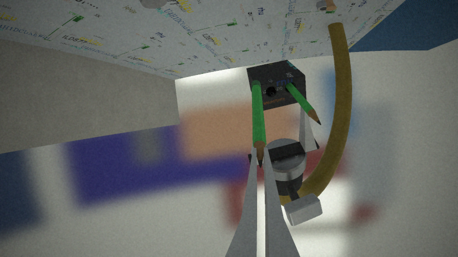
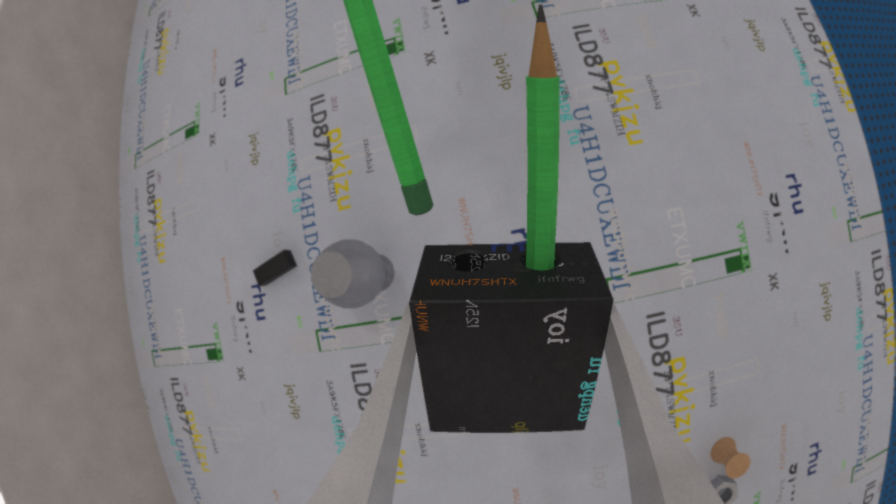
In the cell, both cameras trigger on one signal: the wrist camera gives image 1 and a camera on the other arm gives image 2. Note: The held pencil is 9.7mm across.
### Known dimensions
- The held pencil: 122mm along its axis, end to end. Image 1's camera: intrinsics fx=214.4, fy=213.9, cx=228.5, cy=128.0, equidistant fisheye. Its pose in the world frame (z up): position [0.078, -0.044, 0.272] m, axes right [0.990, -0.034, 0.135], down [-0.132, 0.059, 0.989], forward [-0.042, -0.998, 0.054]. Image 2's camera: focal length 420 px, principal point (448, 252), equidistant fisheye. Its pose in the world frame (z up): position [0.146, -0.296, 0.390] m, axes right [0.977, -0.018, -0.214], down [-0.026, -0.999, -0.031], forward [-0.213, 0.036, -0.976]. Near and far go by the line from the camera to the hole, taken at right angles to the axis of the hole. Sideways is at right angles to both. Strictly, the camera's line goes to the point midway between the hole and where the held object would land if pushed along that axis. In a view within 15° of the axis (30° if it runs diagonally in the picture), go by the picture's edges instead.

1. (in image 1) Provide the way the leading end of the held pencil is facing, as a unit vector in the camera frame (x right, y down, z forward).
[0.08, -0.60, 0.80]

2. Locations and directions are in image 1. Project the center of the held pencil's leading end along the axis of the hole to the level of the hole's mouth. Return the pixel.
(254, 80)

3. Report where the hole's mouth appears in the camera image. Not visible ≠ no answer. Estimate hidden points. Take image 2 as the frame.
(468, 260)

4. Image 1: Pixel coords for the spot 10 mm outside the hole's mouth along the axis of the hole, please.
(273, 95)

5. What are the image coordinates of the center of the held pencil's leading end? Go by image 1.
(255, 83)

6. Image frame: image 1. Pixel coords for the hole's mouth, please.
(271, 91)

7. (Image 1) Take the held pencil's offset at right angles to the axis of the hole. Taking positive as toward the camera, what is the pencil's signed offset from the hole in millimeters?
+24.4 mm

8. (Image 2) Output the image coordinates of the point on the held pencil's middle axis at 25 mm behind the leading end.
(402, 147)

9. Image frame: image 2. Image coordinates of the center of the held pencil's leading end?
(421, 210)

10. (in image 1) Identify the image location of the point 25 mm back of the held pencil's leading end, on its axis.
(256, 94)

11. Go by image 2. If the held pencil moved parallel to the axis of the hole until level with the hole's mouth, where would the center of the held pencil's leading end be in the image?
(424, 234)

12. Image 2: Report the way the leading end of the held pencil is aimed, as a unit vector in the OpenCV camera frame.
[0.25, 0.85, 0.47]

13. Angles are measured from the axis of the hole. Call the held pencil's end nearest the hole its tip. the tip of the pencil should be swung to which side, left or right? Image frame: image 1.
left

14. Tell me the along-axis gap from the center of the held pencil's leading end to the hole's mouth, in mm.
10.3 mm
